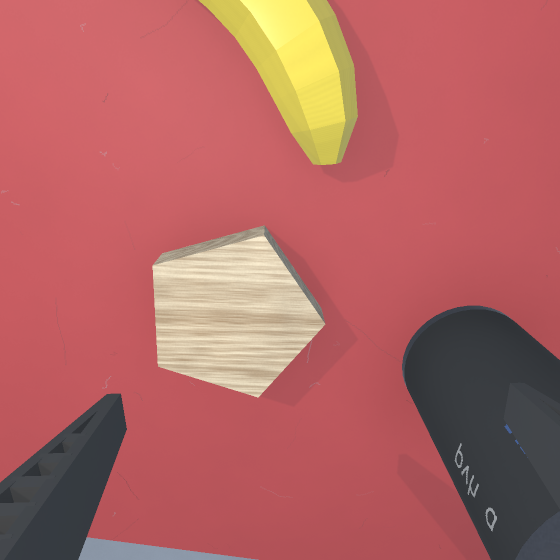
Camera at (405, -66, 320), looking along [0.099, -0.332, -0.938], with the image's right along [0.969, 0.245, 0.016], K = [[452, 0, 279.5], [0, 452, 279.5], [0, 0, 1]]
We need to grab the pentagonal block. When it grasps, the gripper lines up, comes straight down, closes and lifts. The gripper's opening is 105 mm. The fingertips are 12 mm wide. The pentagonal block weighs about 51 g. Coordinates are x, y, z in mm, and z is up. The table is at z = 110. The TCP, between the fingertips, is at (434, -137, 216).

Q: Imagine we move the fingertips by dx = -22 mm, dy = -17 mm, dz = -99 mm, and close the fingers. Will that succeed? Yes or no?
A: Yes

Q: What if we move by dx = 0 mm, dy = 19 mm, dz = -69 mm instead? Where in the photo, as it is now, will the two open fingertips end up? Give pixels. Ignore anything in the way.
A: (183, 266) and (443, 260)

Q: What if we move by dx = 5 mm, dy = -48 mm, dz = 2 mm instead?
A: (116, 547) and (460, 537)

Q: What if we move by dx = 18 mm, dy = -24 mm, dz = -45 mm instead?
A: (196, 399) and (466, 392)

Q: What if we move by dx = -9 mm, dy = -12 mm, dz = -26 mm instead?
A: (115, 386) and (428, 378)
